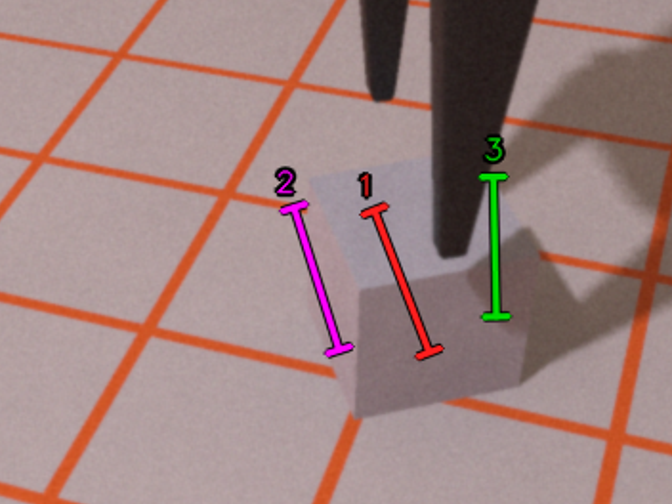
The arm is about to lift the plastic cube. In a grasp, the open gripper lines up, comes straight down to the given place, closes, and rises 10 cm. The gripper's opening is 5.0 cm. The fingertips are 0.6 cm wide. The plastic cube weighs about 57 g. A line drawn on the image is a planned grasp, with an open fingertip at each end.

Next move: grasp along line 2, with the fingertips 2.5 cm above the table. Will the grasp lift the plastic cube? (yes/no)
no
